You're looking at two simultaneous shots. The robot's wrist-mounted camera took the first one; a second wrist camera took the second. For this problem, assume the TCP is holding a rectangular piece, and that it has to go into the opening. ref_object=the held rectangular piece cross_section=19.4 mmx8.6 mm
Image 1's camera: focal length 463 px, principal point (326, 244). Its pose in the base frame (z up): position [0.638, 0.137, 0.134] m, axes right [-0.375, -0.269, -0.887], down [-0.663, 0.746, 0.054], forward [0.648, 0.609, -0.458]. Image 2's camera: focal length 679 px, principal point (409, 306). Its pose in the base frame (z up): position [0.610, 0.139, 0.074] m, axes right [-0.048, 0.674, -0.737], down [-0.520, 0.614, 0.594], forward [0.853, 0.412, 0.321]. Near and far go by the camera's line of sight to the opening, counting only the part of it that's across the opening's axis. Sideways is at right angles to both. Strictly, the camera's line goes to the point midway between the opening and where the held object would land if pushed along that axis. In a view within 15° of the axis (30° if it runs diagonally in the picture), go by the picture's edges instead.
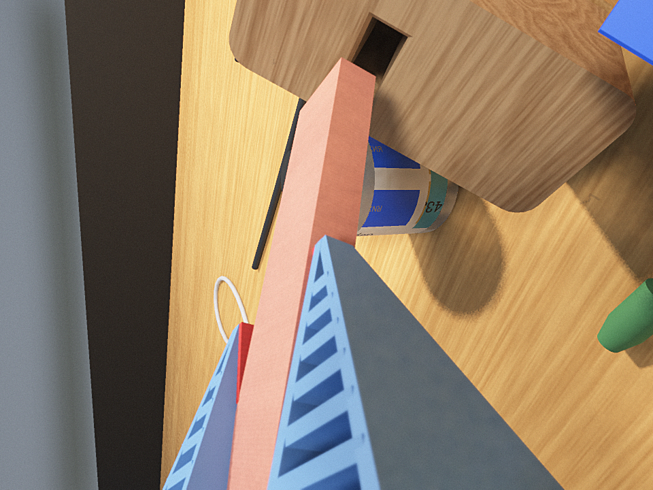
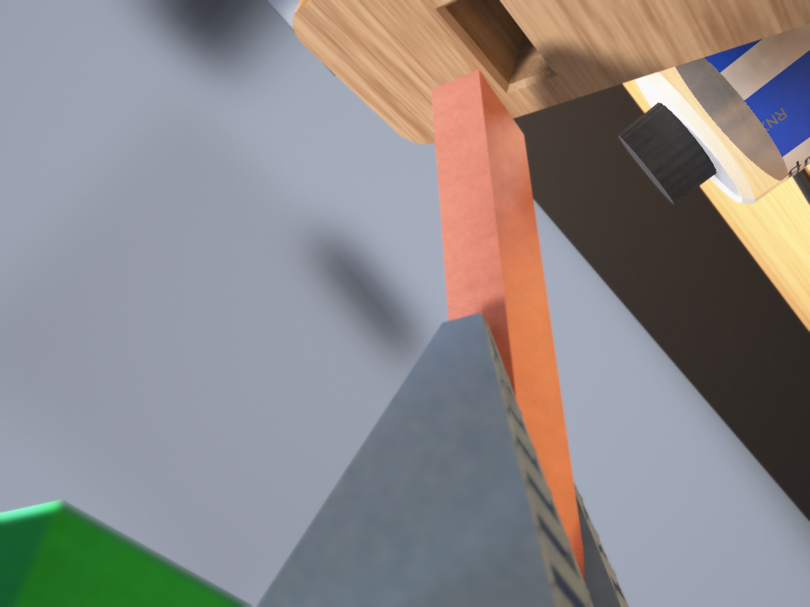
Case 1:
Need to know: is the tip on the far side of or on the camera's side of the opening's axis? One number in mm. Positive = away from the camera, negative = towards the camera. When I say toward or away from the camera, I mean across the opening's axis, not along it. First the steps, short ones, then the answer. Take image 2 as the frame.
Image 2: tip at (479, 108), opening at (498, 43)
Image 1: tip at (336, 91), opening at (369, 66)
Let g be the gap along the axis, d the offset away from image 2's camera, and s the offset to the right in image 2
s ≈ -0.1 mm
In image 2 it looks 10.9 mm out along the axis: 0.71 g + 0.7 d = 10.9
In image 1 it looks -4.1 mm across the axis (right is positive): -0.72 d + 0.7 s = -4.1
Solving: g = 9.8 mm, d = 5.6 mm
Final answer: +5.6

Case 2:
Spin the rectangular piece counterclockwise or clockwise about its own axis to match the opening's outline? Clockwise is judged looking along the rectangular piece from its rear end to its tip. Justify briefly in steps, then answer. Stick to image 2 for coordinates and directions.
Across its tip, its midline runs from (462, 115) to (496, 101)
Matched to the opening, that would run from (464, 116) to (494, 99)
So it's rolled about 11° clockwise
Final answer: counterclockwise

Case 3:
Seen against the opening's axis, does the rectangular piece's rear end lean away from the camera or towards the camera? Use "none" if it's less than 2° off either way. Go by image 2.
towards

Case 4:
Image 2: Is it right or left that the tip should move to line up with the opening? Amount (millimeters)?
right, 0.1 mm
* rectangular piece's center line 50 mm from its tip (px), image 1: (301, 296)
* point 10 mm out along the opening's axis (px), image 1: (359, 87)
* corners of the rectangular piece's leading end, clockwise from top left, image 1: (343, 59), (369, 73), (329, 118), (306, 106)
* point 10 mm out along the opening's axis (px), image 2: (485, 87)
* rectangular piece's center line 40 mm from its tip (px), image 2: (502, 320)
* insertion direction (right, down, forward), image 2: [0.26, -0.89, 0.38]
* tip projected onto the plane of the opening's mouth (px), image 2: (491, 65)
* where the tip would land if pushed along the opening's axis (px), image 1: (347, 71)

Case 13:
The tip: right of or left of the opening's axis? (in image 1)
left

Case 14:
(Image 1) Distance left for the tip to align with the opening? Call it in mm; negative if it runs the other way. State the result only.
-4.0
